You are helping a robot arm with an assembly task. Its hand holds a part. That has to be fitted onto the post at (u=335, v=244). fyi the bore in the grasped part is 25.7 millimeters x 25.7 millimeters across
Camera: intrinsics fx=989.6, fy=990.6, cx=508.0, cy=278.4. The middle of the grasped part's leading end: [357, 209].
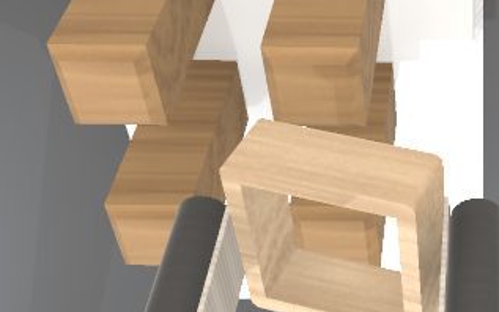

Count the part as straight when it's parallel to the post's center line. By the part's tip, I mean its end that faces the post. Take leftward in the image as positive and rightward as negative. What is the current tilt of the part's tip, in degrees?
-16.6°
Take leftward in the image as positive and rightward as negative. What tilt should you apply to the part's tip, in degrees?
16.6°
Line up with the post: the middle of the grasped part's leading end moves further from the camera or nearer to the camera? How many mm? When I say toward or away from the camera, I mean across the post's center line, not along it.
21.9 mm further
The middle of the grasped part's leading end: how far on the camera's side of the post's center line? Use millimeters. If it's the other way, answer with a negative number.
21.9
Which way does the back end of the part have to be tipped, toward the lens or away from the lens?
Toward the lens
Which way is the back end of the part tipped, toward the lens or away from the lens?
Away from the lens
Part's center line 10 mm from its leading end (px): [333, 249]
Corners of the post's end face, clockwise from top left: [299, 221], [363, 221], [368, 266], [307, 266]
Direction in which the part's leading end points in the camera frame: [0.28, -0.69, 0.67]
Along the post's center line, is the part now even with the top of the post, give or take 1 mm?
No
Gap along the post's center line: 13.3 mm
